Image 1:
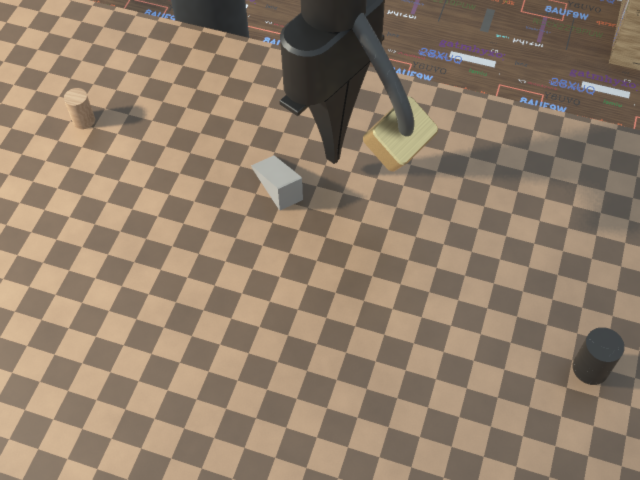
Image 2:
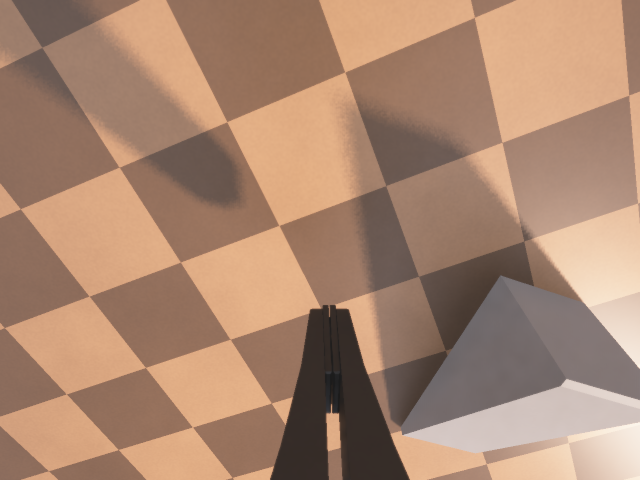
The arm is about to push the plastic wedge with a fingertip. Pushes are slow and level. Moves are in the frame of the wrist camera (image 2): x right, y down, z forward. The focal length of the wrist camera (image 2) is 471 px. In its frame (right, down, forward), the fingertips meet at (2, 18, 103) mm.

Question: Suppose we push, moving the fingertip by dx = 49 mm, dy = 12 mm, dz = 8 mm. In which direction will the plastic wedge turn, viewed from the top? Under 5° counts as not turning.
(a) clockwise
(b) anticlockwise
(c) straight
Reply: a

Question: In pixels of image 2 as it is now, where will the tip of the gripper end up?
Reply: (537, 371)

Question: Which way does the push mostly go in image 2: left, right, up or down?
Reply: right
